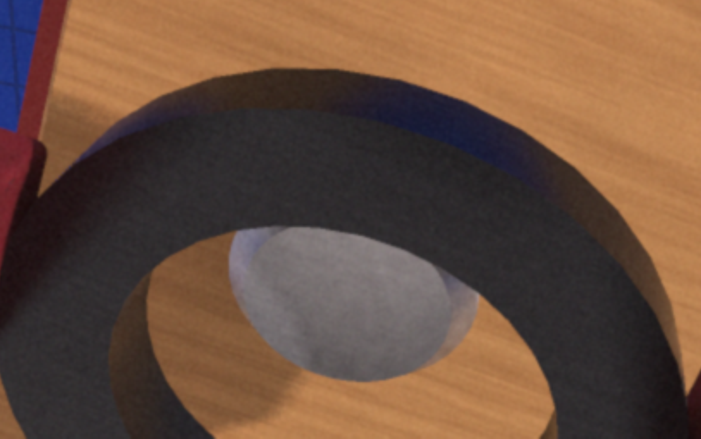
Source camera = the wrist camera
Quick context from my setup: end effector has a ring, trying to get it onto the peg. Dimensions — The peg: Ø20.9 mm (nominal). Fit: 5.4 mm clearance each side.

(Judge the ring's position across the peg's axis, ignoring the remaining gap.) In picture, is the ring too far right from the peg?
Yes
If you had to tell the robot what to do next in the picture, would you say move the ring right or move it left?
I'd say move it left.
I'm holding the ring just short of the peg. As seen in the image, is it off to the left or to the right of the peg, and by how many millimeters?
To the right, 1.3 mm
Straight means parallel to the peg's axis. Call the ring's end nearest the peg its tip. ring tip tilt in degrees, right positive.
2
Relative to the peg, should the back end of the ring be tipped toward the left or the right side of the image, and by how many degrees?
Toward the right side, 2 degrees
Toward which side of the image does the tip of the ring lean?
Right
